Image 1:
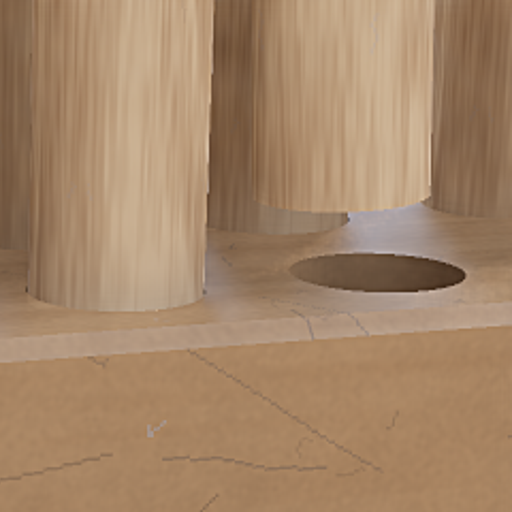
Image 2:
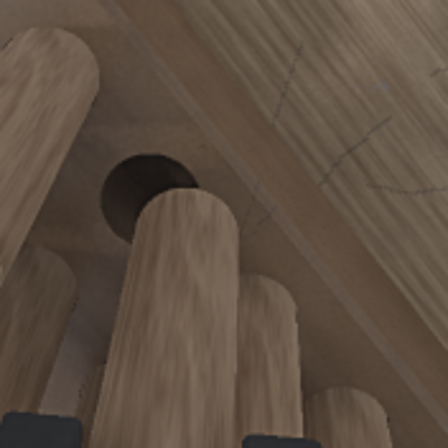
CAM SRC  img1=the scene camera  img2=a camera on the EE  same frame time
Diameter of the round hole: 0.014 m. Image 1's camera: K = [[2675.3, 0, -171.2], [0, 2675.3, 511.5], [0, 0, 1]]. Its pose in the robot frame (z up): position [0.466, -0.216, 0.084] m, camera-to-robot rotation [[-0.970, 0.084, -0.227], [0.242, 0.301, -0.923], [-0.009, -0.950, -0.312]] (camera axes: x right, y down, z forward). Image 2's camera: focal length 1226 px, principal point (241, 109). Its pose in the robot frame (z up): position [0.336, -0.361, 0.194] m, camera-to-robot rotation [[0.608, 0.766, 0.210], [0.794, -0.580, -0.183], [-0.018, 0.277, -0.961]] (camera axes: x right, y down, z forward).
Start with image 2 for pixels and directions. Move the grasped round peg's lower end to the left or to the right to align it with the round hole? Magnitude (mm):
Left, 5.7 mm

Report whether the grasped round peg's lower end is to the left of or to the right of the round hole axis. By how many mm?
Right, 5.7 mm

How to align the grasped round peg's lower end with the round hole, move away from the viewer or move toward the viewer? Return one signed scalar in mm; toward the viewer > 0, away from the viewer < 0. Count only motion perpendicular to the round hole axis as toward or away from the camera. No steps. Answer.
0.9

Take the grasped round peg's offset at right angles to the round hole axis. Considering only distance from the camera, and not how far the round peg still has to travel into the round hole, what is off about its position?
It is too far from the camera

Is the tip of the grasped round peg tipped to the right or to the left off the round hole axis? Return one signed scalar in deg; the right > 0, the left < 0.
-1

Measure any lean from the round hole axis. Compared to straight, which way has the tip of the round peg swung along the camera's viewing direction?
Toward the camera

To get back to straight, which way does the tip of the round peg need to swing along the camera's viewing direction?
Away from the camera

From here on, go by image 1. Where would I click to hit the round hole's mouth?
(377, 272)

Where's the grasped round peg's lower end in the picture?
(340, 194)

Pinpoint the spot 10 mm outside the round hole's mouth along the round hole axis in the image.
(384, 148)

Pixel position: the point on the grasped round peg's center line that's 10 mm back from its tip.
(341, 65)

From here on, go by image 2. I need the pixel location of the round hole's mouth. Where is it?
(150, 201)

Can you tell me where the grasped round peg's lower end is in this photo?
(186, 235)

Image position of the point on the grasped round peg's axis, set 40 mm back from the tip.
(168, 397)

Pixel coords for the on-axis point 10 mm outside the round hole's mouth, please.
(144, 228)

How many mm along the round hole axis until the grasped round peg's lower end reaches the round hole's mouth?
7.2 mm

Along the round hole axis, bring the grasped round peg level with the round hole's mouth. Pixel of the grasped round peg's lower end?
(189, 216)

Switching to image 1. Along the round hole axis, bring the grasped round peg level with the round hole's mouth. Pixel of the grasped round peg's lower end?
(335, 284)

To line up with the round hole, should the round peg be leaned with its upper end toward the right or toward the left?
Its upper end should be leaned toward the right.

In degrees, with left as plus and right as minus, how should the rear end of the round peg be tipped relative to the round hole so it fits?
-2°
